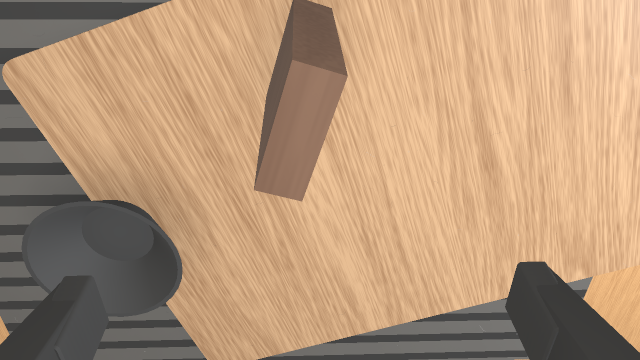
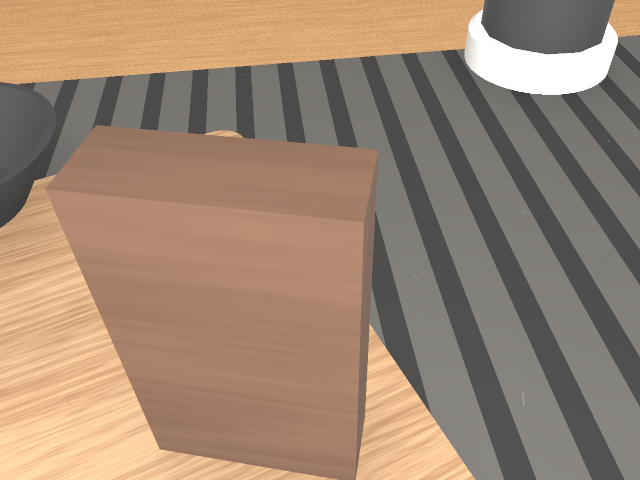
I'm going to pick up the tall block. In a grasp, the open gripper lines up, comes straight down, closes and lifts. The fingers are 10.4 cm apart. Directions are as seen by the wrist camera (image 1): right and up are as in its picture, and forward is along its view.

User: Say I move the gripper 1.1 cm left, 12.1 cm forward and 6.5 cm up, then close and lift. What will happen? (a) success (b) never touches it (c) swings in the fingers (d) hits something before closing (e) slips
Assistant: a

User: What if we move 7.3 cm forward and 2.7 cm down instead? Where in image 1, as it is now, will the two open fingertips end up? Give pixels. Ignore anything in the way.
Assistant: (183, 321) and (440, 312)

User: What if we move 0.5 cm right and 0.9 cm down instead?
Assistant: (123, 333) and (530, 319)

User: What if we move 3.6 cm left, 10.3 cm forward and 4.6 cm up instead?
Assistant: (124, 144) and (348, 139)

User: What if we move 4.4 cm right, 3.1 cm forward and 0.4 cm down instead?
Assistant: (285, 286) and (609, 276)
